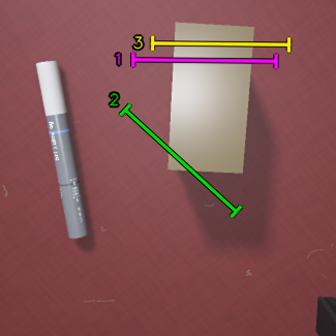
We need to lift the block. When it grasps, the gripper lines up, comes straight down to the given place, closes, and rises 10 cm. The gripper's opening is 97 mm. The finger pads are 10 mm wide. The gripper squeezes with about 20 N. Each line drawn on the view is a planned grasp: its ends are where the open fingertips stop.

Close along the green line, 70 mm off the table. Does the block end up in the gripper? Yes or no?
No
